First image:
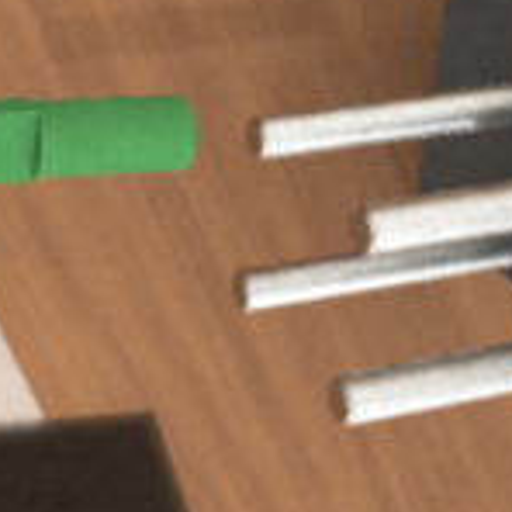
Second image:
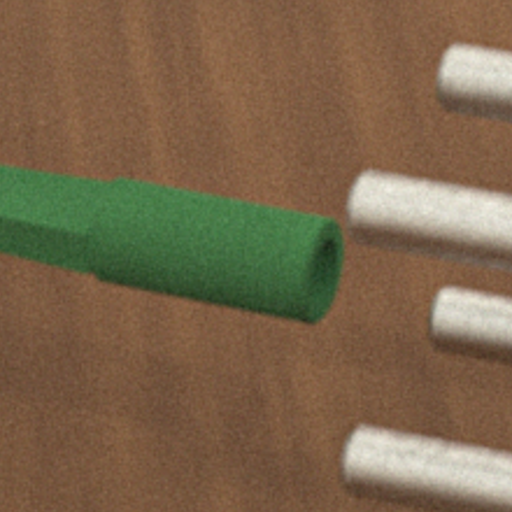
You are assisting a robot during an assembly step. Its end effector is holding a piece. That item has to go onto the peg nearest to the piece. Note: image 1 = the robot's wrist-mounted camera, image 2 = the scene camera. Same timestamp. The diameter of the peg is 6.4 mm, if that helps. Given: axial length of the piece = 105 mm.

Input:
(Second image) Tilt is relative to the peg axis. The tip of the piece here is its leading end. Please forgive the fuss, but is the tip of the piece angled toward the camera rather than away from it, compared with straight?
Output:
Yes
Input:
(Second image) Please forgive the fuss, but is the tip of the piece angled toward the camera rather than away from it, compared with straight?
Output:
Yes
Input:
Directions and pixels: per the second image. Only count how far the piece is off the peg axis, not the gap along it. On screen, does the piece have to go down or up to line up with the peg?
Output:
Down
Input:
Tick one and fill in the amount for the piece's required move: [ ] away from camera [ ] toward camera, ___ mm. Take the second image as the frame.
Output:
Toward camera, 2 mm
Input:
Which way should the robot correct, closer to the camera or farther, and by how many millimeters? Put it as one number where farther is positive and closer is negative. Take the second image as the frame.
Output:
-2 mm
